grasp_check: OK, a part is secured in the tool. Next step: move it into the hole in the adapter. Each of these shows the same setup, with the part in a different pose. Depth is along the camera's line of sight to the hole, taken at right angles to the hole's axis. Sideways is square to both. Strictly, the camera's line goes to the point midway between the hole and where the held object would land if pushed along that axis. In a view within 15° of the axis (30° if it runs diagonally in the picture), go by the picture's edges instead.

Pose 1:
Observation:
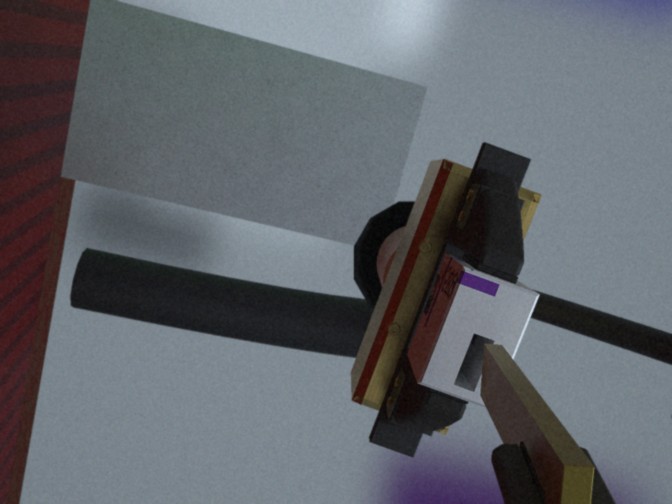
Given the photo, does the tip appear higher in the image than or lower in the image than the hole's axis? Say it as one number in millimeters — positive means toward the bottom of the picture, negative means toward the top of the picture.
0
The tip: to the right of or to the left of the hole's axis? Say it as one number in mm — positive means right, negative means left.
3
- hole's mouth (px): (474,362)
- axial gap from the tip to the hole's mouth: 8 mm

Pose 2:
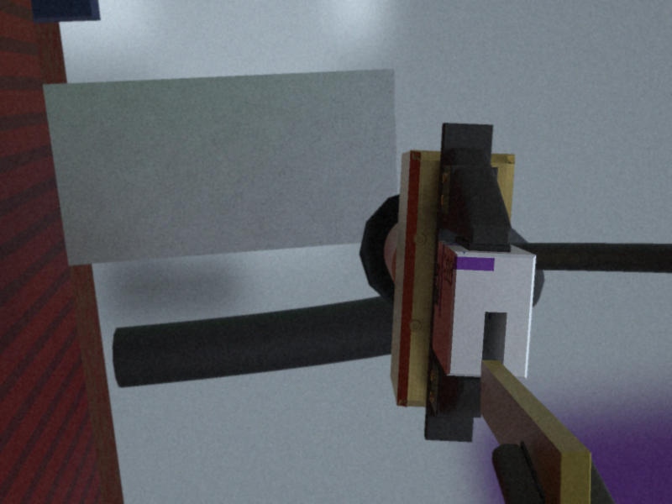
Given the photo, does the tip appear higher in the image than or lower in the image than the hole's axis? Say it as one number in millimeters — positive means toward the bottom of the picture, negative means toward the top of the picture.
11
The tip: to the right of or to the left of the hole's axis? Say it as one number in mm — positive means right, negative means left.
-3
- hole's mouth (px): (494,339)
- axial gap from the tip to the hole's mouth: 11 mm

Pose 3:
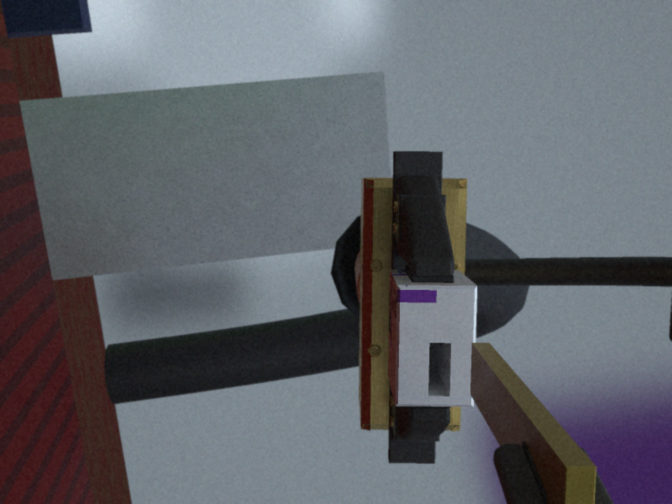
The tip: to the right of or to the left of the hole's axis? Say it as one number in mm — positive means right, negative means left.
10
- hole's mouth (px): (439,369)
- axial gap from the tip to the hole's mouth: 13 mm

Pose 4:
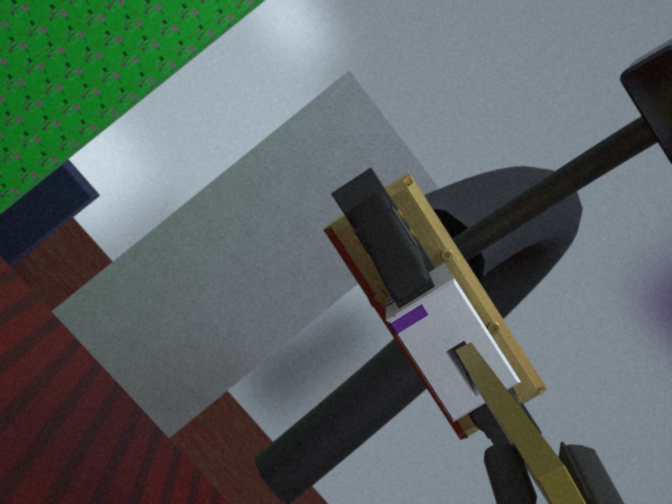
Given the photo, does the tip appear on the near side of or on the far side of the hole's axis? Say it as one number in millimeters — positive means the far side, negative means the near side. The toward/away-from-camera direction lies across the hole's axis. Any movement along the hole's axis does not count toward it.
-3
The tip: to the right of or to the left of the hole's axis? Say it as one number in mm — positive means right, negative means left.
2
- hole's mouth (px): (469,368)
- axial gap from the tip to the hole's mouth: 11 mm

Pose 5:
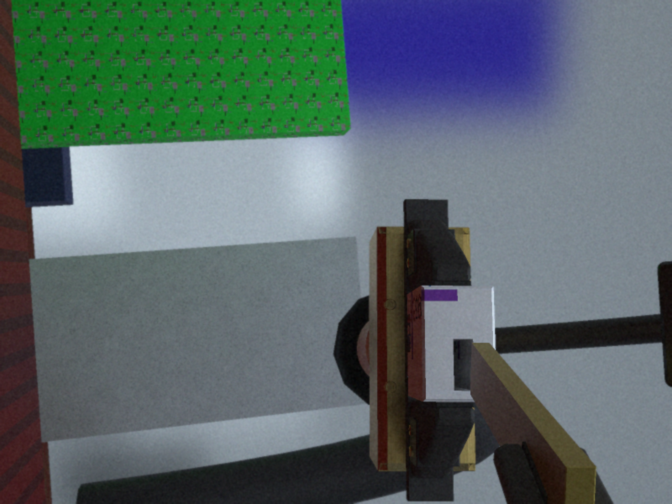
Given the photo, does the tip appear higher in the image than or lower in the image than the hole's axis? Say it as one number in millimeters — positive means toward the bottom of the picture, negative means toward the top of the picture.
1
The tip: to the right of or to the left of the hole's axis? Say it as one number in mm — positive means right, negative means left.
-2
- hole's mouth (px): (463,364)
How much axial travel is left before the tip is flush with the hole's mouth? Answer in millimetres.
Can't tell exactly when looking along the axis: about 9 to 33 mm. A side view would settle it.

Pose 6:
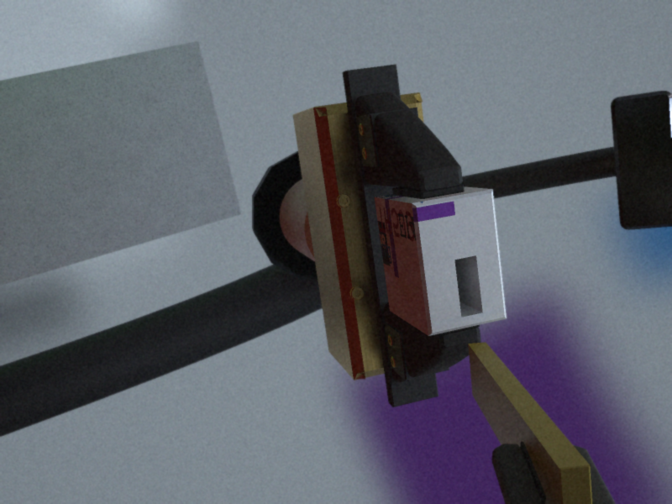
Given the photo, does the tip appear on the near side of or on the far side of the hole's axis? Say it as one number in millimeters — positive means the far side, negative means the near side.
14
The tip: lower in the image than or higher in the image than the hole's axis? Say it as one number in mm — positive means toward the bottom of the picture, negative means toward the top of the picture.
19
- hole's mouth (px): (468,286)
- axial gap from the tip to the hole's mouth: 1 mm

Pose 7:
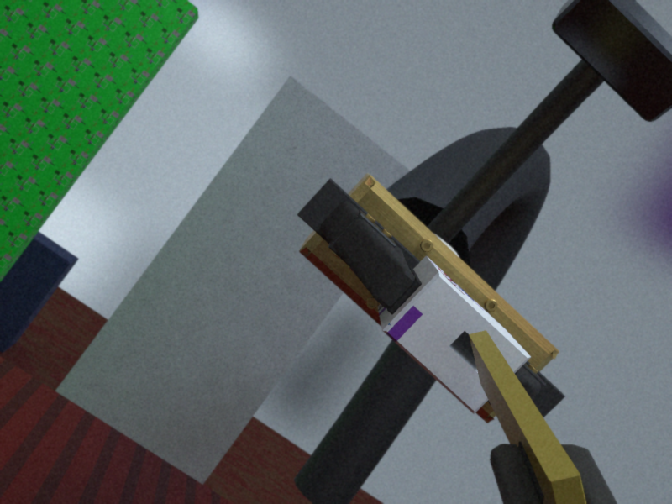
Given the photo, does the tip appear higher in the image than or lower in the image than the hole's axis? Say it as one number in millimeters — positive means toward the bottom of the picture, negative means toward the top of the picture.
-2
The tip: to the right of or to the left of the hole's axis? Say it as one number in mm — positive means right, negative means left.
0
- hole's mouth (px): (477,357)
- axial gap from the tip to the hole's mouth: 7 mm

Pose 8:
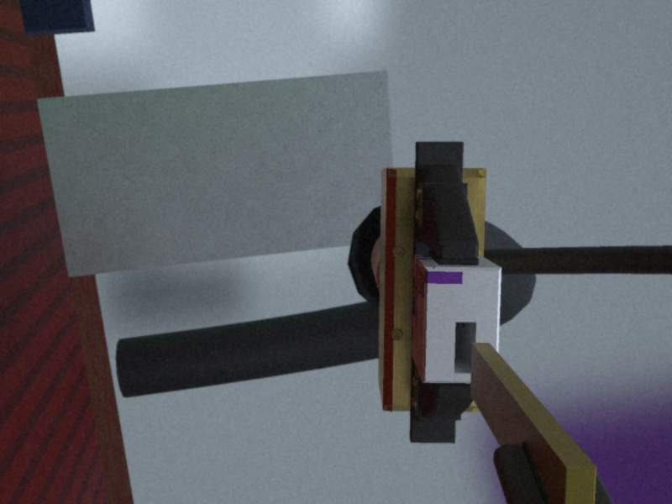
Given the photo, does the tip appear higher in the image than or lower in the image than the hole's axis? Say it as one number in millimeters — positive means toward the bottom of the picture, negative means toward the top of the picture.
0
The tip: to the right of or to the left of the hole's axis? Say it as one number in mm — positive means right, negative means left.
0
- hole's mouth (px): (465,347)
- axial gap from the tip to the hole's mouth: 24 mm
